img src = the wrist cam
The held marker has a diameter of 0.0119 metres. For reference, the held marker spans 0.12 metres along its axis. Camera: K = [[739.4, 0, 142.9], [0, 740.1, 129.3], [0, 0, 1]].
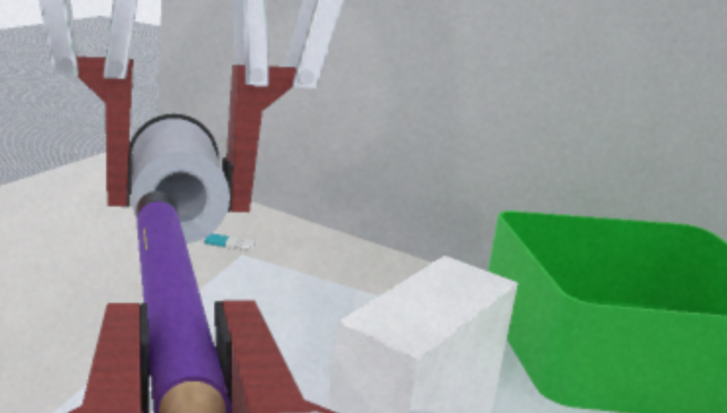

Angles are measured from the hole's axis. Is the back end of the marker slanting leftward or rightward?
It slants rightward.
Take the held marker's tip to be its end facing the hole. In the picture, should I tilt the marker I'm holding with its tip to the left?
No
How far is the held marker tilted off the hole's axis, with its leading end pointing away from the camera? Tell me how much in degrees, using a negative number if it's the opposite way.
+4.3
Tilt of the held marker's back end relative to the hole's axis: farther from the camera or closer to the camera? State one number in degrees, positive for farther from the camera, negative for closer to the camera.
-4.3
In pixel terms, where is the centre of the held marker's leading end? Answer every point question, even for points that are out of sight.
(155, 209)
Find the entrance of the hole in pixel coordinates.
(180, 198)
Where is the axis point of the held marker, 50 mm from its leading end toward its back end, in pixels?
(167, 274)
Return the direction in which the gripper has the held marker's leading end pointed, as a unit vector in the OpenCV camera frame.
[-0.04, -0.18, 0.98]
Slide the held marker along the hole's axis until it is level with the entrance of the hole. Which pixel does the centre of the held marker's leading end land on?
(154, 199)
